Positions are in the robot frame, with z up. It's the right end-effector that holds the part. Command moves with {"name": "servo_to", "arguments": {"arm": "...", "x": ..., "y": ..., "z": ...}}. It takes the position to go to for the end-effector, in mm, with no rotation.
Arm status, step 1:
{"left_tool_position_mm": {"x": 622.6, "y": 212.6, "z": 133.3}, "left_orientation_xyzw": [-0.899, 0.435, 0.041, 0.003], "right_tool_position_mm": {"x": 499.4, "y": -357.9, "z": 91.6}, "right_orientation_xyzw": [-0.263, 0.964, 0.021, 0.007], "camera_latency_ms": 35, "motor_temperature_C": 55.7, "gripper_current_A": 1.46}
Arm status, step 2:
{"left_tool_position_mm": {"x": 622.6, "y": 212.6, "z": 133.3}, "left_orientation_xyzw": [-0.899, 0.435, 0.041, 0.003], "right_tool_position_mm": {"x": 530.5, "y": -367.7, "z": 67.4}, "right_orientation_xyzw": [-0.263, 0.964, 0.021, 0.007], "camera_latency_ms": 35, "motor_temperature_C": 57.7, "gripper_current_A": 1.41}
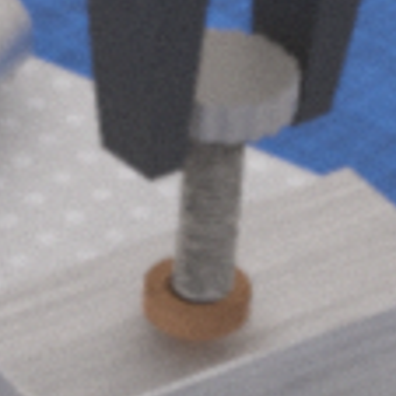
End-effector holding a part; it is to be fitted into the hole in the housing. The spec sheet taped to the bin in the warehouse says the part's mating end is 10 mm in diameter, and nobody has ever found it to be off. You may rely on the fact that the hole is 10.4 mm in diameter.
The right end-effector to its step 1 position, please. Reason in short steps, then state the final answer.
Now at {"x": 530.5, "y": -367.7, "z": 67.4}
Move by {"x": -31.1, "y": 9.8, "z": 24.2}
x: 530.5 - 31.1 = 499.4
y: -367.7 + 9.8 = -357.9
z: 67.4 + 24.2 = 91.6
Answer: {"name": "servo_to", "arguments": {"arm": "right", "x": 499.4, "y": -357.9, "z": 91.6}}
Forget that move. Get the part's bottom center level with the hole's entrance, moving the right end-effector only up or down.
{"name": "servo_to", "arguments": {"arm": "right", "x": 530.5, "y": -367.7, "z": 65.4}}
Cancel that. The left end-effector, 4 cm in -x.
{"name": "servo_to", "arguments": {"arm": "left", "x": 582.6, "y": 212.6, "z": 133.3}}
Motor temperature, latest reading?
57.7 C
